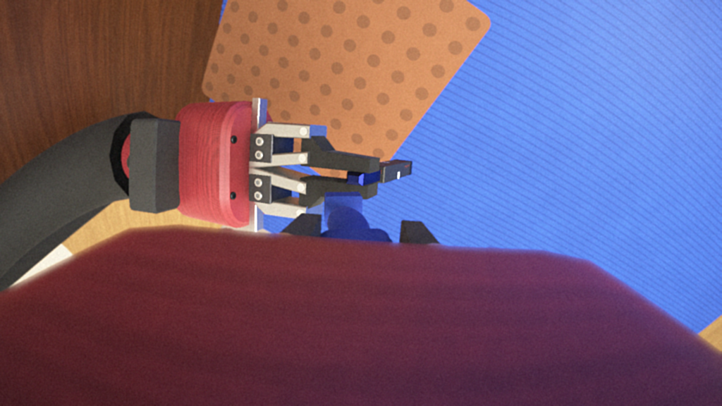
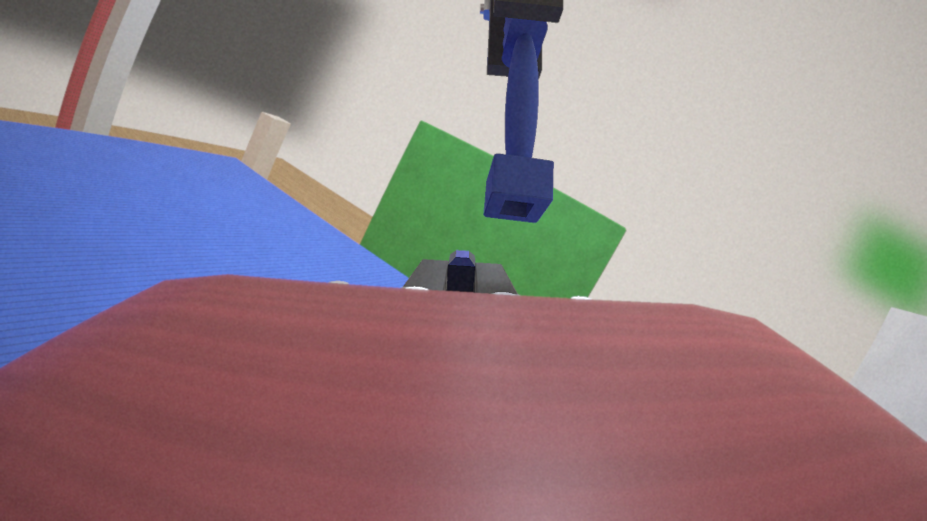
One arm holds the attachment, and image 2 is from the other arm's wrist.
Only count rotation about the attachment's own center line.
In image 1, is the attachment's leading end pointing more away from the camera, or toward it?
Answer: away

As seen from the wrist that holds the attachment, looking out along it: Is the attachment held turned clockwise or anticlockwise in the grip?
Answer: anticlockwise
